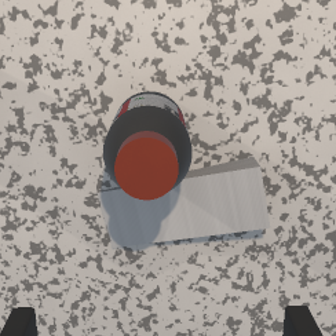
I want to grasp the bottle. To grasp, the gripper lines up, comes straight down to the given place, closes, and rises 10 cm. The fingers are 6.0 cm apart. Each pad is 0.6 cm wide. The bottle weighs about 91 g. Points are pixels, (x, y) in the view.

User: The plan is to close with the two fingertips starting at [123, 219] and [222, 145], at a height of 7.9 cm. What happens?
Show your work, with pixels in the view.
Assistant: Way in: clear.
The fingers overlap it by 0.5 cm from their tips.
They meet a corner or a slope.
That's too steep for friction to hold.
Answer: It slips out as the fingers close.
